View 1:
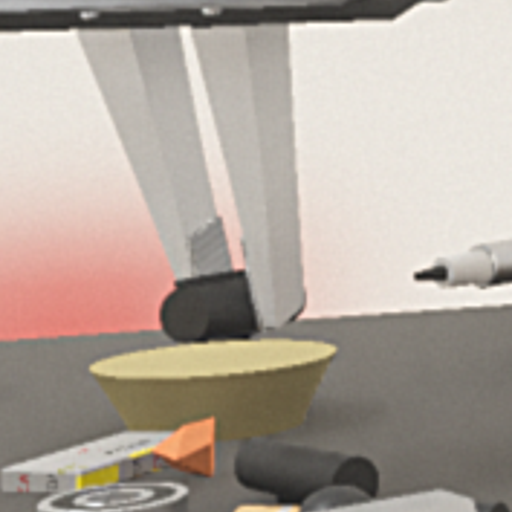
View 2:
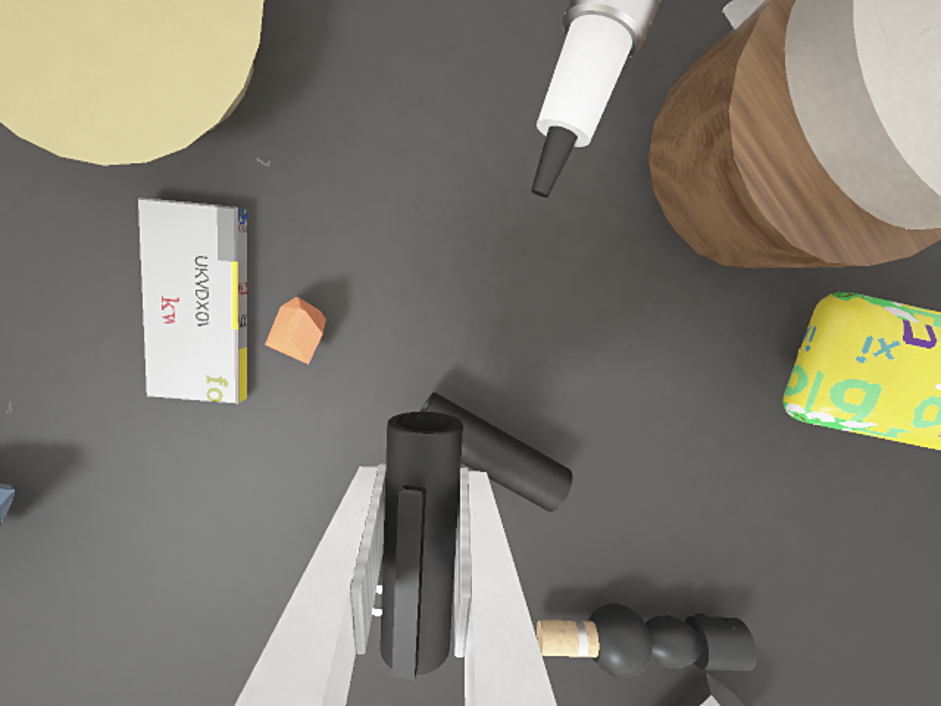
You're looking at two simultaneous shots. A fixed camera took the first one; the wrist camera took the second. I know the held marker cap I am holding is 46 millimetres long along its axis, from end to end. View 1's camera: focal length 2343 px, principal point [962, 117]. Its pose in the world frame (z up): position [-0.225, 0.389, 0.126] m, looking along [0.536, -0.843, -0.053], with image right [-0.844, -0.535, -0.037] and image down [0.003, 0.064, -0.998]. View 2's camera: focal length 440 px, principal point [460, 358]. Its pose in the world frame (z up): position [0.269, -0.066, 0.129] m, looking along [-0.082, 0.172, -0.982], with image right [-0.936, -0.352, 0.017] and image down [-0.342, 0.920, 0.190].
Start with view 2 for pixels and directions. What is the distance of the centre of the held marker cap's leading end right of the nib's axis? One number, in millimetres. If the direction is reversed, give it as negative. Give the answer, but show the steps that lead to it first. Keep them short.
Leading end at [425, 421], nib at [539, 193]
Gap along the axis ≈ 44.1 mm
Pushed straight on, it lands at [515, 184]
Its miss has a component of 26.3 px left
Scale that way ≈ 6.0 px/mm
Offset = 26.3 / 6.0 = 4.4 mm
Answer: -4.4
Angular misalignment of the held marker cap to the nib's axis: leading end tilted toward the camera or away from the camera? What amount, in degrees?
0 deg
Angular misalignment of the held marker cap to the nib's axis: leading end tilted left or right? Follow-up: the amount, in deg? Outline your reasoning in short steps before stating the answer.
Leading end at [425, 421]
30 mm back along its center line: [418, 570]
If it were straight, that would be at [373, 559]
The difference has a component of 46.1 px right
At about 5.14 px/mm, that's 46.1 / 5.14 = 9.0 mm
Its tail end leans asin(9.0 / 30) = 17° that way, so its leading end points left
Answer: Left, 17 deg
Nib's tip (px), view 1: [416, 277]
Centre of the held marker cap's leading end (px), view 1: [284, 296]
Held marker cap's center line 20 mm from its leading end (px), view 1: [242, 304]
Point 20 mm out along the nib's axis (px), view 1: [363, 285]
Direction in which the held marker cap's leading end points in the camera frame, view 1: [0.26, -0.03, 0.97]
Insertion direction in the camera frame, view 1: [0.53, -0.06, 0.84]
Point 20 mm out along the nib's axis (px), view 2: [495, 306]
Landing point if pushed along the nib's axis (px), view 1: [405, 276]
